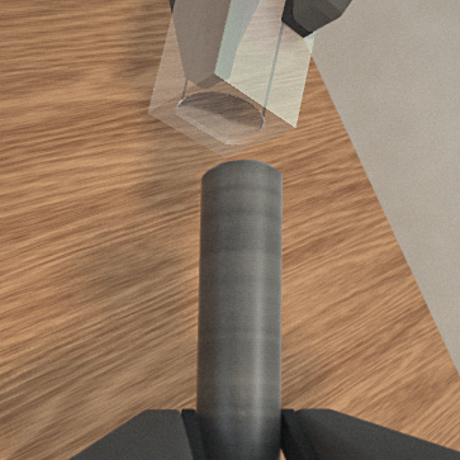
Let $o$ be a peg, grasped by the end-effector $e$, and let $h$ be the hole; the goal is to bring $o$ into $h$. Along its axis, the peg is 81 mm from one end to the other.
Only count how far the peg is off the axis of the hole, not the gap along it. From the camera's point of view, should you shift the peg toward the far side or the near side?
The far side

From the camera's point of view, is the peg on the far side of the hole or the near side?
The near side

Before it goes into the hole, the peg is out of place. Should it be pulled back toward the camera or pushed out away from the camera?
Pushed out

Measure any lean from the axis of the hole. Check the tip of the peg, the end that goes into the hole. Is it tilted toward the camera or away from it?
Toward the camera

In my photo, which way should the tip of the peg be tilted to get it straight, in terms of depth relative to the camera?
Away from the camera

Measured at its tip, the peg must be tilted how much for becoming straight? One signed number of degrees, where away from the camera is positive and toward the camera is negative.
+2°

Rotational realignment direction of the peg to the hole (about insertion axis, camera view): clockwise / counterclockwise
clockwise

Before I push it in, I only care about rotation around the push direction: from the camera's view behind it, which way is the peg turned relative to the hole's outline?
Counterclockwise

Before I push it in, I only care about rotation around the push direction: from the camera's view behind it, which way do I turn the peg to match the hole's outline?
Clockwise

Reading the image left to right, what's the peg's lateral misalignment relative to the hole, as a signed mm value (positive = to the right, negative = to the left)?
+5.6 mm

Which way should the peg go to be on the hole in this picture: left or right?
left

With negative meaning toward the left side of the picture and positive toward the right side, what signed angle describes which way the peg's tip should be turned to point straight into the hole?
+11°
